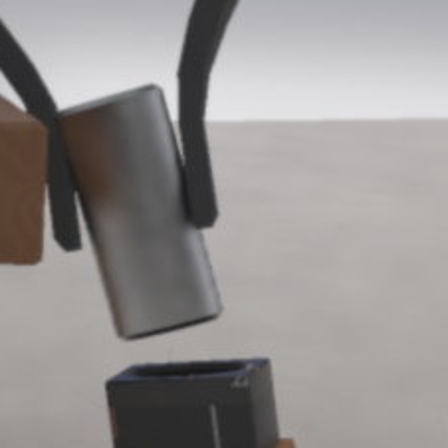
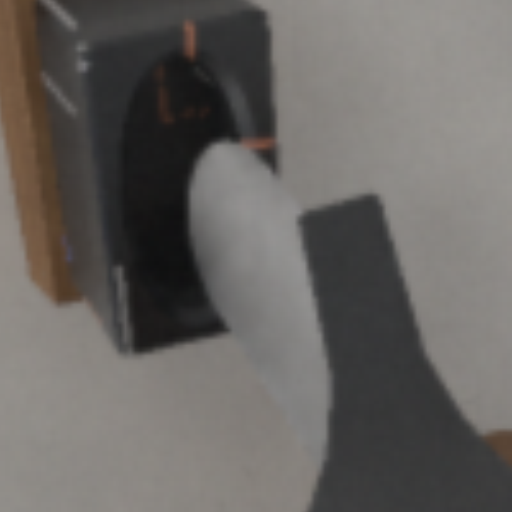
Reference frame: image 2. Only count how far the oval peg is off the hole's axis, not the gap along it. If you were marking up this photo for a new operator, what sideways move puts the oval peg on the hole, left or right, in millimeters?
Left, 1 mm

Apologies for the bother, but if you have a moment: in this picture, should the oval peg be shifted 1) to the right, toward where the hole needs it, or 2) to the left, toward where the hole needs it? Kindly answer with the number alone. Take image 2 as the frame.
2

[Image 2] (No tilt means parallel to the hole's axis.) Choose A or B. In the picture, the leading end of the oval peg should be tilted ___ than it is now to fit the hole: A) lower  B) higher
A

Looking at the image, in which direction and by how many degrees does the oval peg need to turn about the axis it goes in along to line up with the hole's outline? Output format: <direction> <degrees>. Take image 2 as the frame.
clockwise 14

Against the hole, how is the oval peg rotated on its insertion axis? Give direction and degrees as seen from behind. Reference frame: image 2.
Anticlockwise 14°

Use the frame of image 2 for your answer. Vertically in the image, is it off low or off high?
Low

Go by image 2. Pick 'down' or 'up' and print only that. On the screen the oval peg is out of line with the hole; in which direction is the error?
down

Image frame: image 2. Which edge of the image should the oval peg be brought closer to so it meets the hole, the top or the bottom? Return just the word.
top
